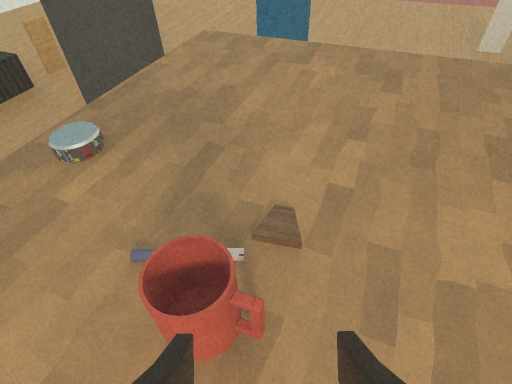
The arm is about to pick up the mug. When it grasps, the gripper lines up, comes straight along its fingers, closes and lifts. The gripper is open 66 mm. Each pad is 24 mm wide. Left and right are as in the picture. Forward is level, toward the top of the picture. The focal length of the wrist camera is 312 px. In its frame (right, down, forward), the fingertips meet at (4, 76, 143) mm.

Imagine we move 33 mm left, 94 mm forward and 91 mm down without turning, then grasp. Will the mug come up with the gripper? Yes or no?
Yes
